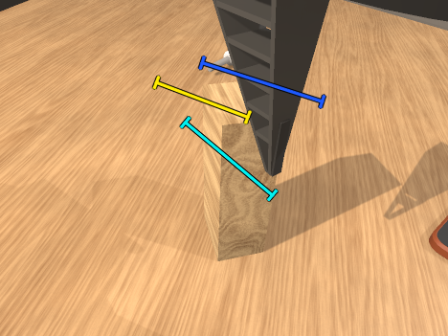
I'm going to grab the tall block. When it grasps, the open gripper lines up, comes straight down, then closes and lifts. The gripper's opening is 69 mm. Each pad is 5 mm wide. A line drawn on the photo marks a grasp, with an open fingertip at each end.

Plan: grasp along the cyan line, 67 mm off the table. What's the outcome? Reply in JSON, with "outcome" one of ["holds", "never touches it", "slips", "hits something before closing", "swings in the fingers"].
{"outcome": "holds"}
